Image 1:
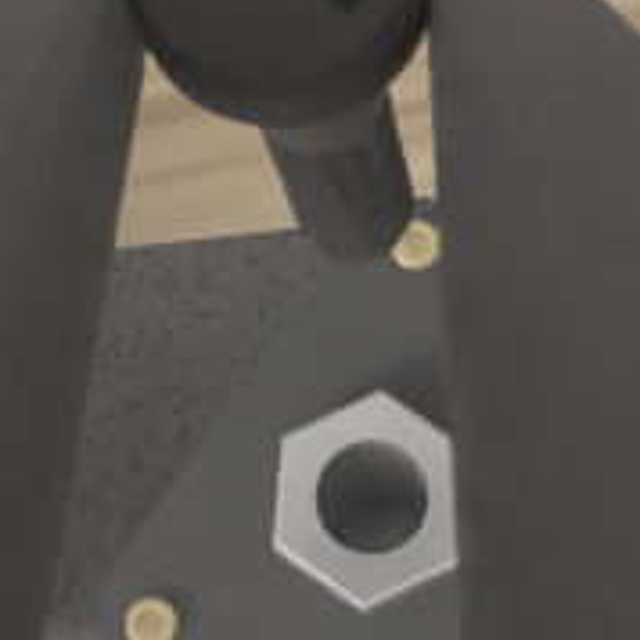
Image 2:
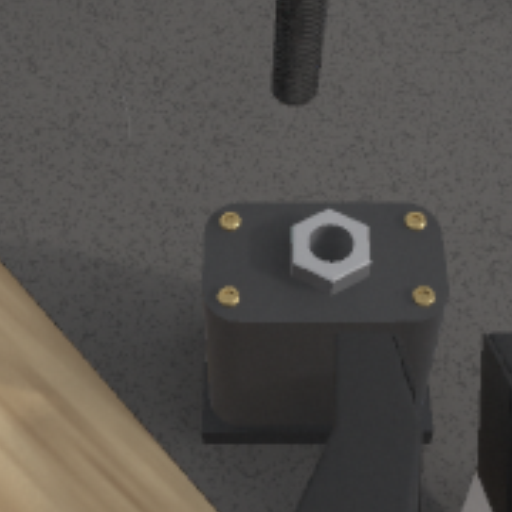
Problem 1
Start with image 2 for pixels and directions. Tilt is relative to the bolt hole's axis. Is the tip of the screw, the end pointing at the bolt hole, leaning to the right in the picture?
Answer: No

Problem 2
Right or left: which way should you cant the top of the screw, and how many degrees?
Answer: Left, 2 degrees

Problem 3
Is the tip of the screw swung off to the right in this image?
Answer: No.

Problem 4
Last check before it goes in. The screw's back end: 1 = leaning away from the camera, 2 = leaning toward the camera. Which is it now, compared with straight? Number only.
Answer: 2

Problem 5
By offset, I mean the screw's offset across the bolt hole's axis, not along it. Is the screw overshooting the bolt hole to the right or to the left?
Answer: left

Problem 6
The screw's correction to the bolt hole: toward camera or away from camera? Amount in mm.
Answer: Away from camera, 7 mm.

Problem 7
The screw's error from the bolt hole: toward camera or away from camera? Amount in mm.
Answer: Toward camera, 7 mm.
